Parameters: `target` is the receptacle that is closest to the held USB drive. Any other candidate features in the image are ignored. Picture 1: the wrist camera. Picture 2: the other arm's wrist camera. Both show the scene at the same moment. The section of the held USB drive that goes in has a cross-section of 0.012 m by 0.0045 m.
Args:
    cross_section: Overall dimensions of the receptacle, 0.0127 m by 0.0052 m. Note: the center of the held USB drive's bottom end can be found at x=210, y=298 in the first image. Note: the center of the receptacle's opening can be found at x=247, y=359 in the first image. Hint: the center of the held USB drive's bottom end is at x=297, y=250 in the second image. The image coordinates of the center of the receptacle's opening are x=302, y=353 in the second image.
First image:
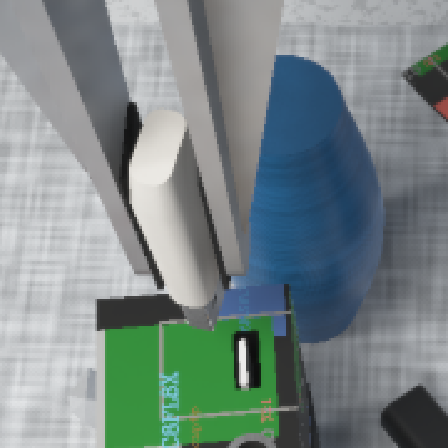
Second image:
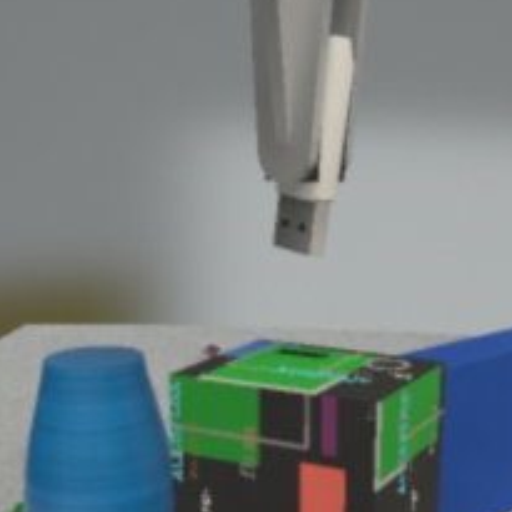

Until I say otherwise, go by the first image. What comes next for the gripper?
Tilt the held USB drive's back end 7 degrees further from the camera, pivoting on its tip. Roll it 19 degrees anticlockwise, as seen from its back end. Move the held USB drive 3.2 mm to the right. Then slide it straight in.
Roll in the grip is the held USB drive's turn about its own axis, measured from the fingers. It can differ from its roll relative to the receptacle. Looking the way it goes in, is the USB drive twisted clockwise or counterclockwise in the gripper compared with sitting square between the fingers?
It's twisted clockwise in the gripper.
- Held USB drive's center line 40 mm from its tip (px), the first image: x=167, y=175
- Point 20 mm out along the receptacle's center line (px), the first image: x=232, y=306
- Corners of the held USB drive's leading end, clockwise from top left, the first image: x=207, y=264, x=232, y=269, x=213, y=332, x=188, y=326
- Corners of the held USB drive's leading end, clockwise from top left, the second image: x=271, y=245, x=286, y=245, x=324, y=256, x=309, y=256
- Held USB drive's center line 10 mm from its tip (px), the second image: x=303, y=205
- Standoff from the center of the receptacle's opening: 23.8 mm
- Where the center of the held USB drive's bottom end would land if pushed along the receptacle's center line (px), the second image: x=296, y=356
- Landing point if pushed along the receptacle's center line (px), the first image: x=230, y=362
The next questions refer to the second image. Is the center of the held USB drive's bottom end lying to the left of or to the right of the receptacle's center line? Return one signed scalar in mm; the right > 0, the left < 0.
-1.3
